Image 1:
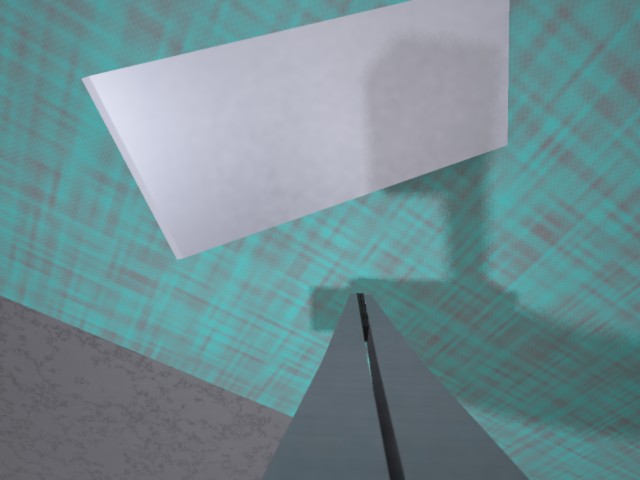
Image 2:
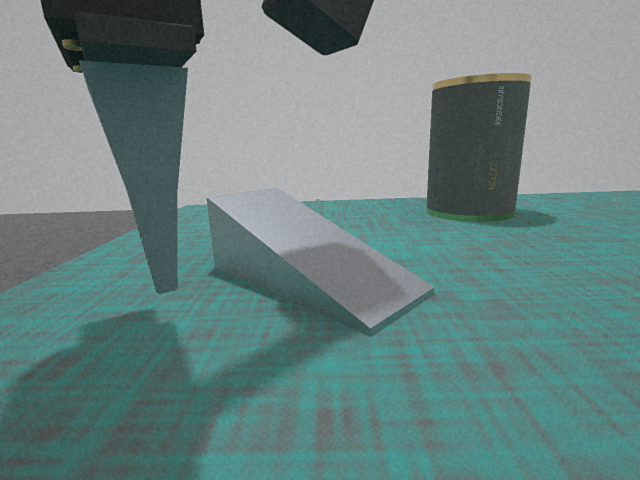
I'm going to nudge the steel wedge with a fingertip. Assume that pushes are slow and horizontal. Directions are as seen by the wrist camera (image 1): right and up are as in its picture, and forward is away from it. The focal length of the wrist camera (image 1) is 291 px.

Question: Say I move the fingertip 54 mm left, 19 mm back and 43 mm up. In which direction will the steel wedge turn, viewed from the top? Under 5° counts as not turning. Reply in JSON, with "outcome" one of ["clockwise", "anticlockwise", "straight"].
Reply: {"outcome": "clockwise"}
